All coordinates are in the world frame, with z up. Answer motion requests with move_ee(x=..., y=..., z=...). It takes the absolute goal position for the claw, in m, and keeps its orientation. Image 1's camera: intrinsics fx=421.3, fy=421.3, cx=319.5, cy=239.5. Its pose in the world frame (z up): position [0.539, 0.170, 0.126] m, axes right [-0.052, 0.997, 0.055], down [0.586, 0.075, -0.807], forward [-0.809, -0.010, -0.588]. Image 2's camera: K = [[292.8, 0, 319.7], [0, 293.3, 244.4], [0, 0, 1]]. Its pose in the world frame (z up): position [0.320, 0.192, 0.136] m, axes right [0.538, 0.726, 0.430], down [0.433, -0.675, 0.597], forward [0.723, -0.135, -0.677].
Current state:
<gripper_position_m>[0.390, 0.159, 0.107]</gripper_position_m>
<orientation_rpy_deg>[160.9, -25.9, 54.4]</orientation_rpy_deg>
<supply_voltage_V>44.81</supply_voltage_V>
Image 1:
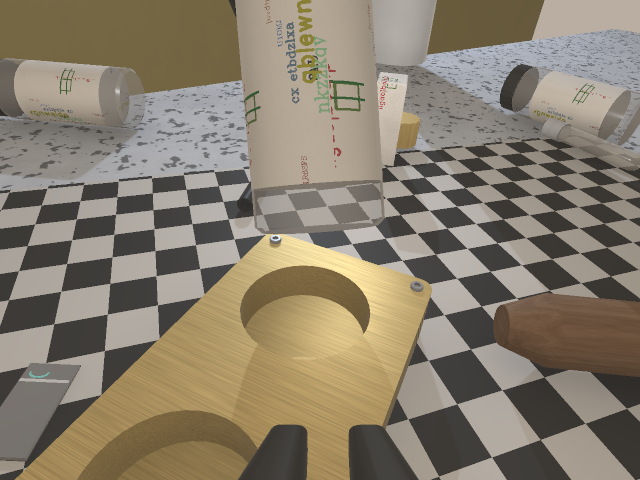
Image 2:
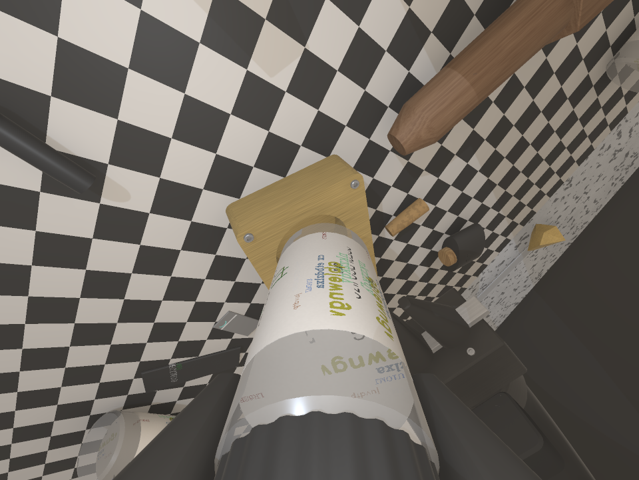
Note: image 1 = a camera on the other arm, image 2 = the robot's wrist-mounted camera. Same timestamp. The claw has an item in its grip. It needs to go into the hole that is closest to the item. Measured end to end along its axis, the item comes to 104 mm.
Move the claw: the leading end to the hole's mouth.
move_ee(x=0.402, y=0.156, z=0.083)
